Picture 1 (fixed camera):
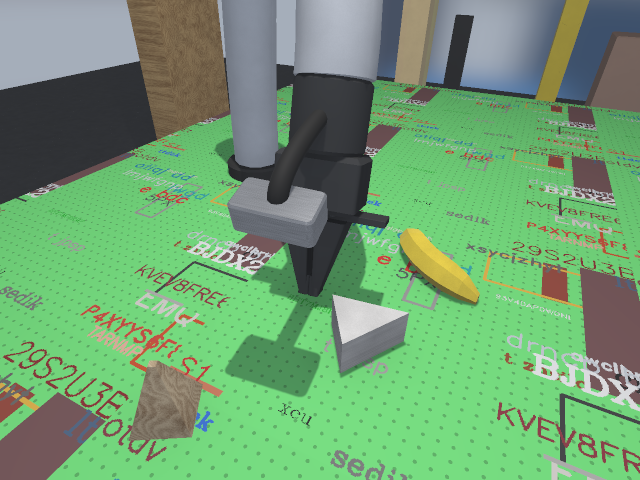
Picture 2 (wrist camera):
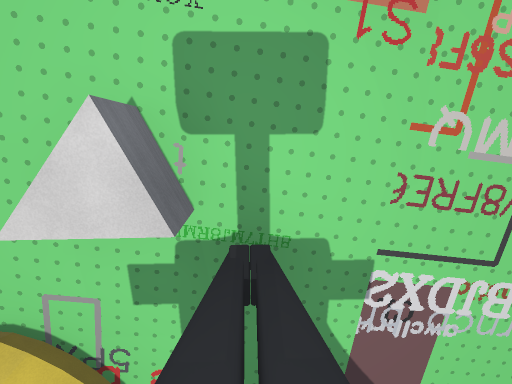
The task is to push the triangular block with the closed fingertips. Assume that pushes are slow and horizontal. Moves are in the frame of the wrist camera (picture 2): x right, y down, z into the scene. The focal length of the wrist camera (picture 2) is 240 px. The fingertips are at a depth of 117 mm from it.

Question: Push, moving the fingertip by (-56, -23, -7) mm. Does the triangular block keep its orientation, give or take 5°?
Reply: Yes
